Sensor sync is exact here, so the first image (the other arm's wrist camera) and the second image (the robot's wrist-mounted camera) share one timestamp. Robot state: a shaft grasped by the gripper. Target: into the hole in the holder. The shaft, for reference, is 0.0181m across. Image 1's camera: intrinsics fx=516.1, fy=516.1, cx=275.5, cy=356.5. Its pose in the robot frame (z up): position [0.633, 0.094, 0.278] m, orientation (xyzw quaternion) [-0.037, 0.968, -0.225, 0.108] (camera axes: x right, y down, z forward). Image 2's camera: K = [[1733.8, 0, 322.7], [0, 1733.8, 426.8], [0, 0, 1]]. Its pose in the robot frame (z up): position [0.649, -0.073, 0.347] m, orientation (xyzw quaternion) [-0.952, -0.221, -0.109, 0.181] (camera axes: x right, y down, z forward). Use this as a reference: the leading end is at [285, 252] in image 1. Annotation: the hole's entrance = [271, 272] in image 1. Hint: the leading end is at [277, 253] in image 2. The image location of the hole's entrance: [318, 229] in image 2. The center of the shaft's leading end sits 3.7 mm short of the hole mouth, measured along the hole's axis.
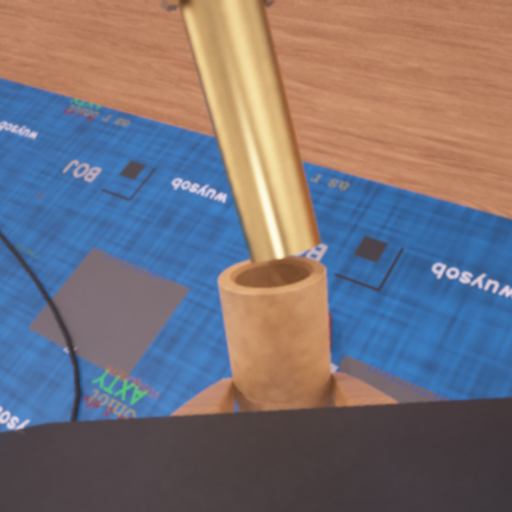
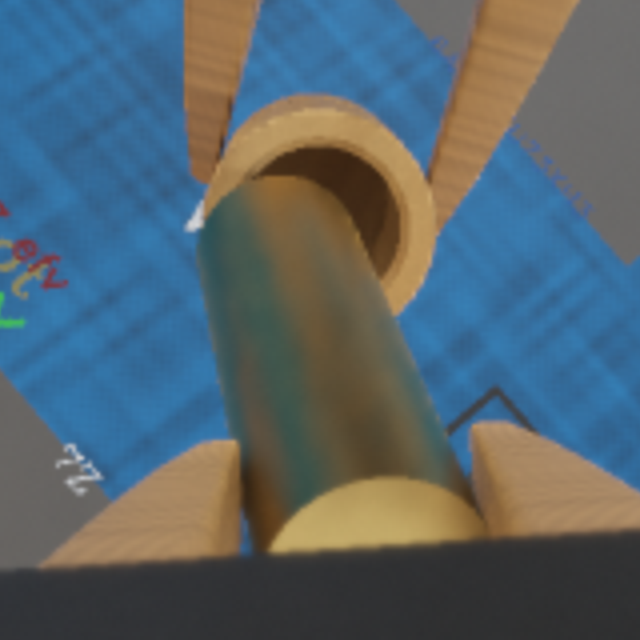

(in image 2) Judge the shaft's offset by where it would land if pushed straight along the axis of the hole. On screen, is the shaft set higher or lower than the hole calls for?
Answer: lower
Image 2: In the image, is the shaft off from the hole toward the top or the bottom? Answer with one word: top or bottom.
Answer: bottom
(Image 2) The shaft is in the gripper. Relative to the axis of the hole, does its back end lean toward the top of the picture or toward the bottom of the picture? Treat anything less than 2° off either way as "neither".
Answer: Down
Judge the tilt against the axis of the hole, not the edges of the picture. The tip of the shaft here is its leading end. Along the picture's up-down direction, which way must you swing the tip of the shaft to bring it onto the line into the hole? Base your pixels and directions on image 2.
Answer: Downward
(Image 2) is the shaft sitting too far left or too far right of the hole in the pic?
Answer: too far left
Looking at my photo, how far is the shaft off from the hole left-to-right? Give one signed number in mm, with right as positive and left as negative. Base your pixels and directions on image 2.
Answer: -4.6 mm
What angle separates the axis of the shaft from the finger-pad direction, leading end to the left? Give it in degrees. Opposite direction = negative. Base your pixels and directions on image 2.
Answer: 7
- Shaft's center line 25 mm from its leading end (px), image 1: [258, 147]
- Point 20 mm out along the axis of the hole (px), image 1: [263, 188]
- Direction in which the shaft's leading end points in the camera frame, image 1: [0.26, 0.92, 0.29]
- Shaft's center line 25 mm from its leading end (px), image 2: [305, 344]
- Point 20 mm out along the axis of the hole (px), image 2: [322, 252]
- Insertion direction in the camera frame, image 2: [-0.02, -0.23, 0.97]
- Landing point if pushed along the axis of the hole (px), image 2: [277, 249]
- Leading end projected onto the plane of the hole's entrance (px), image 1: [286, 266]
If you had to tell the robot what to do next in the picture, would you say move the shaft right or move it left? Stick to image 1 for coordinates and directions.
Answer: I'd say move it left.
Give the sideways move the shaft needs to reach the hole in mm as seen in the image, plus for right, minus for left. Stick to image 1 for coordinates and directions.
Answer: -3.9 mm
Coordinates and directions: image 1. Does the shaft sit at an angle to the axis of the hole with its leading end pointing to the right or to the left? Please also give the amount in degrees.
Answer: 10° right
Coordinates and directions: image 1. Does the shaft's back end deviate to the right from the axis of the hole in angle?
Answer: No
